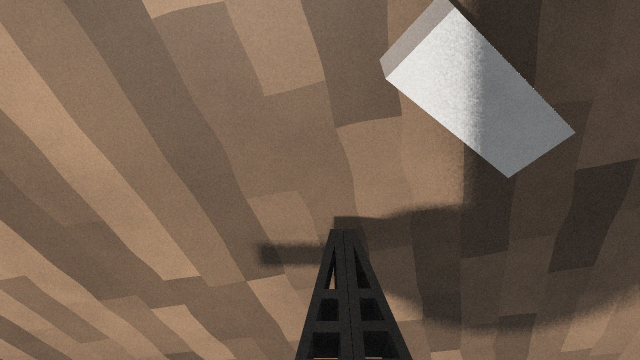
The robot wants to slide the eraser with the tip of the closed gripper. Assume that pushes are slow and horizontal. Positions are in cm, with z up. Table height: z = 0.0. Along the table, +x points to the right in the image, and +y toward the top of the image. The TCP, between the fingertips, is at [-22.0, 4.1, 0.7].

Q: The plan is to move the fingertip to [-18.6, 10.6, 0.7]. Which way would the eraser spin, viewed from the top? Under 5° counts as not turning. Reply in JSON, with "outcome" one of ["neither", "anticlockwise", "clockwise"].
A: {"outcome": "clockwise"}
